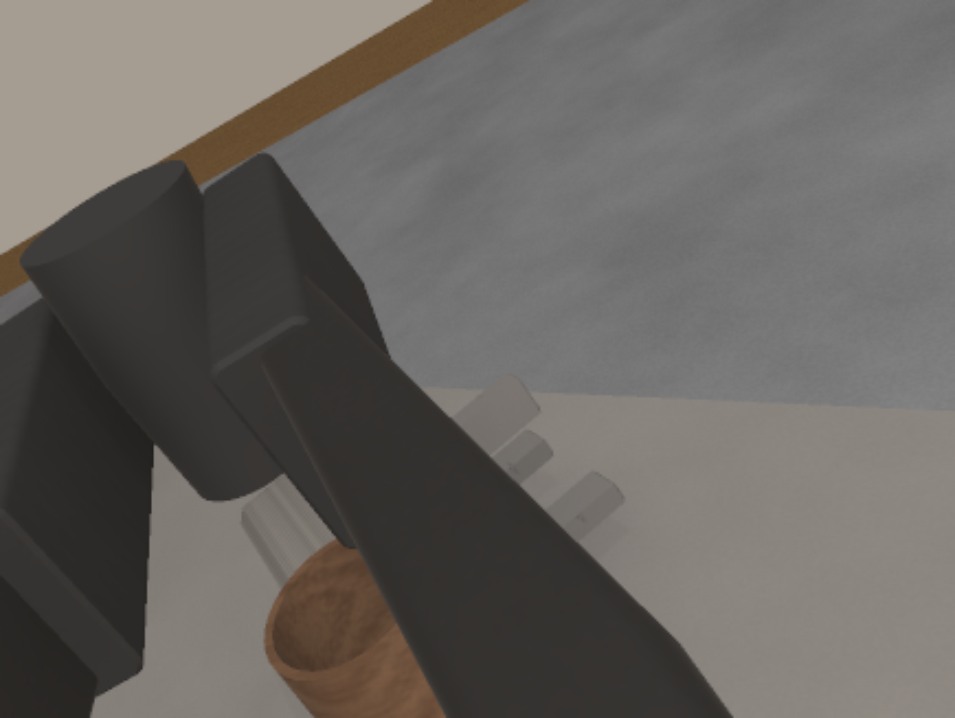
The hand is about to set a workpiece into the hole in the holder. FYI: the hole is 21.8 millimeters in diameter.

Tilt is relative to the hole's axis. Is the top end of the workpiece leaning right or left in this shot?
Right.

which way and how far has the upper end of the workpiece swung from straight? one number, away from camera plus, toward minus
-1.7°

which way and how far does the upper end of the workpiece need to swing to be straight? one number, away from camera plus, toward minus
+1.7°

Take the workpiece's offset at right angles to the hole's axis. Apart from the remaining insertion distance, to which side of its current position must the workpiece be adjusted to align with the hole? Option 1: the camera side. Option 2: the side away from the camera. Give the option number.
1

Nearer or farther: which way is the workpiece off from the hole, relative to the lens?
Farther

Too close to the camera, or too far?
Too far.

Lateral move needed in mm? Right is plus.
-1.8 mm

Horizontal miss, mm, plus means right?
1.8 mm
